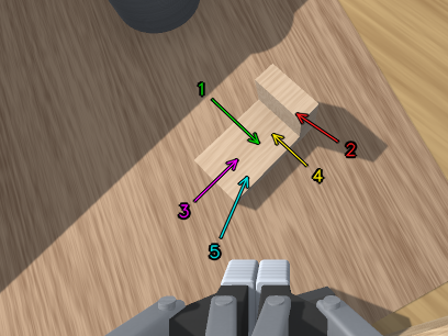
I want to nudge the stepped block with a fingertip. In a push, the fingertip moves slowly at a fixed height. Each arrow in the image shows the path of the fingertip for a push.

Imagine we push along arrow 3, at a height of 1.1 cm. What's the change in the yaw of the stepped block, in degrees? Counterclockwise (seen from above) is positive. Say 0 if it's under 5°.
0
